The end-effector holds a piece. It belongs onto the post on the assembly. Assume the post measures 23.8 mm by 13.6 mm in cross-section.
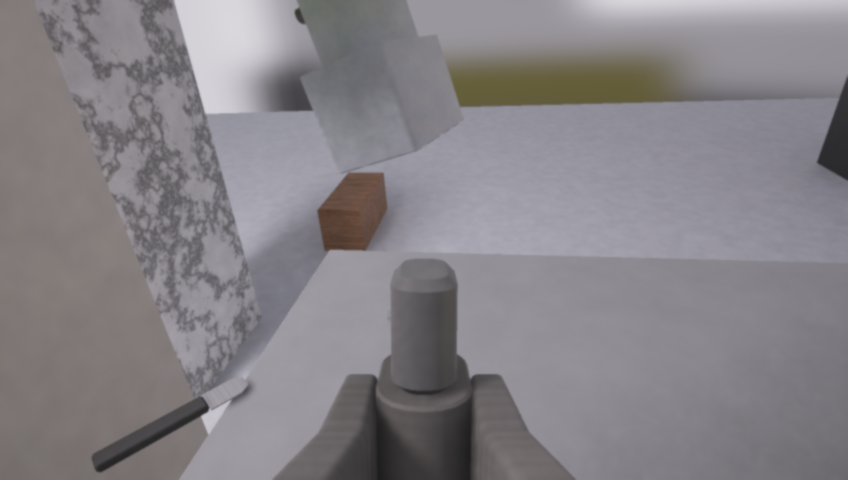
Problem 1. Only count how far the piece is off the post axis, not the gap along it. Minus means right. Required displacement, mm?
-4 mm
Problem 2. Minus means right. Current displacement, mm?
4 mm
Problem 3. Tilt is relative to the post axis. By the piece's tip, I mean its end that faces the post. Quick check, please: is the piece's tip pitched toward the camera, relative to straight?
No
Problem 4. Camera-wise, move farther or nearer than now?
Nearer
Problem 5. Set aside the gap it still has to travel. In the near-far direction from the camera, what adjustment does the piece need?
Move it nearer the camera.
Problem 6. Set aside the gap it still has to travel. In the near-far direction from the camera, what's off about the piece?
It's too far from the camera.
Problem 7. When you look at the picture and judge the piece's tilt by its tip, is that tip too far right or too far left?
The tip is too far right.
